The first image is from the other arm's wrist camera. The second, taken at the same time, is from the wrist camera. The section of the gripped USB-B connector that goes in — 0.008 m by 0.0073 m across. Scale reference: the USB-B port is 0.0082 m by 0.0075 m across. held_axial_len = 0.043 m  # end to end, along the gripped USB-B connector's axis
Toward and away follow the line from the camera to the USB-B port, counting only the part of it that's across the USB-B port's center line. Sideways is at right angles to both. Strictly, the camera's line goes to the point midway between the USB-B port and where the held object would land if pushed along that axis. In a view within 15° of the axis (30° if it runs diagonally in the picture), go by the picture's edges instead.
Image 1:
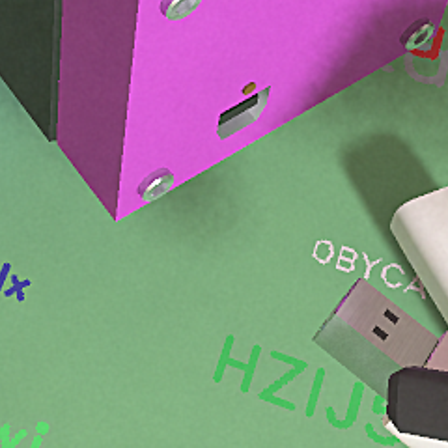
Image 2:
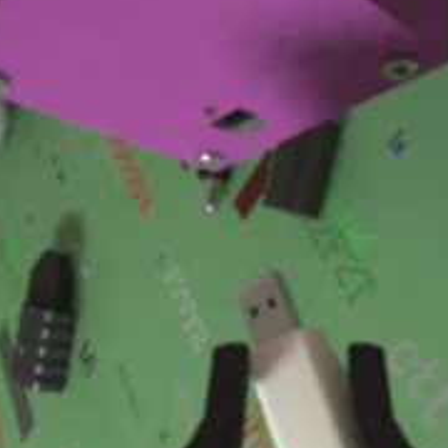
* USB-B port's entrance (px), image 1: [242, 115]
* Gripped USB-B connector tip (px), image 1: [333, 310]
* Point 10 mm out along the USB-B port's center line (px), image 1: [291, 172]
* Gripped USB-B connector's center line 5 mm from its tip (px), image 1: [366, 337]
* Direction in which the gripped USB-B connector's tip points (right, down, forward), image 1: [-0.76, -0.58, 0.29]
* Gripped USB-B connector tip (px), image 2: [262, 281]
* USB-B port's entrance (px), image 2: [241, 123]
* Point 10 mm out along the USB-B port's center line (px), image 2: [240, 181]
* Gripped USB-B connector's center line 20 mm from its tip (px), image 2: [299, 385]
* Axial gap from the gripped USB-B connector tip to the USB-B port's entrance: 25.0 mm
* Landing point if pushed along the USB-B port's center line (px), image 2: [262, 145]
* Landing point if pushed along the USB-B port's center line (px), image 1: [211, 162]

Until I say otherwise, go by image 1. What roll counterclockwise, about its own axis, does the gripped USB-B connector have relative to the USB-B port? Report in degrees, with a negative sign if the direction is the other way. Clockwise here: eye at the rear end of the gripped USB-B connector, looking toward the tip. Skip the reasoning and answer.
-20.6

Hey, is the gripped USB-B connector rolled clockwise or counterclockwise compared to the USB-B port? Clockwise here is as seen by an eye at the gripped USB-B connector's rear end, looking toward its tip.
Clockwise

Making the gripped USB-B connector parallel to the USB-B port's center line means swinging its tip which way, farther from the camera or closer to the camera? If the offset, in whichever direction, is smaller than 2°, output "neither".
Farther

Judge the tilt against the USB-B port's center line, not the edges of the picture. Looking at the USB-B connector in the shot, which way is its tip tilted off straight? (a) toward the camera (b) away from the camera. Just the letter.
a

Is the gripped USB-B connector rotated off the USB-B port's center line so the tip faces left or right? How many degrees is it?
12.3° left

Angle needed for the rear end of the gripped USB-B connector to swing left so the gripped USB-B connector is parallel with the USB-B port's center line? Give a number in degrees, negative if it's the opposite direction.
+12.3

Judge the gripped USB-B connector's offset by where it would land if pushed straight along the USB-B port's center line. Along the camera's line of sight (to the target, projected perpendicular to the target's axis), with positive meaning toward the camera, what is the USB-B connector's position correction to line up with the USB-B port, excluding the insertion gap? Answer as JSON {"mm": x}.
{"mm": 5.9}

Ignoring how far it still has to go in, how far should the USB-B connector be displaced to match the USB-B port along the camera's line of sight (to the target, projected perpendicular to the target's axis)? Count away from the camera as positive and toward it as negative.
-5.9 mm

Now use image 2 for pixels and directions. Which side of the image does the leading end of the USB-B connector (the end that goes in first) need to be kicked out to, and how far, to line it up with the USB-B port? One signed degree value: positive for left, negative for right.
-19.1°

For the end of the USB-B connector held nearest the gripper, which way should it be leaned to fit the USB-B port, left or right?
left

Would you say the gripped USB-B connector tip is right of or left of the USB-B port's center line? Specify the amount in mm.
3.8 mm right
